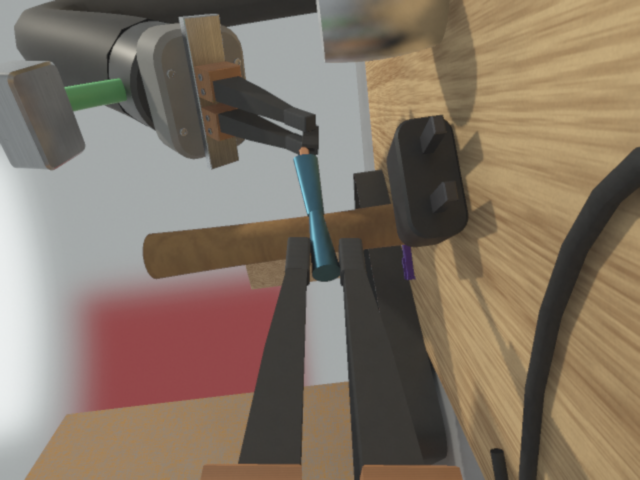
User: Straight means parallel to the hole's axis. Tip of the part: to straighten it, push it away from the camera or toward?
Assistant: Away
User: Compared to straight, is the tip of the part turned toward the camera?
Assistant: Yes
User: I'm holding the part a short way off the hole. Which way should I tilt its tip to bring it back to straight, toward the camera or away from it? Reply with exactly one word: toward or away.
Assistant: away
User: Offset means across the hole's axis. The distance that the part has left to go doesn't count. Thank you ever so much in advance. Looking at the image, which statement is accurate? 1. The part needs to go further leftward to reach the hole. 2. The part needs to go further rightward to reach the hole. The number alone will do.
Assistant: 2
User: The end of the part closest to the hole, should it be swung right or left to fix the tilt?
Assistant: It should be swung right.
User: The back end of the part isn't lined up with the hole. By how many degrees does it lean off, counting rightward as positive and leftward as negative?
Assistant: +8°
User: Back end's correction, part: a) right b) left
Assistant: b
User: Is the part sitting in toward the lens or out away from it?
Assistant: in
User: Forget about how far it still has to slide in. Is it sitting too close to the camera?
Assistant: Yes
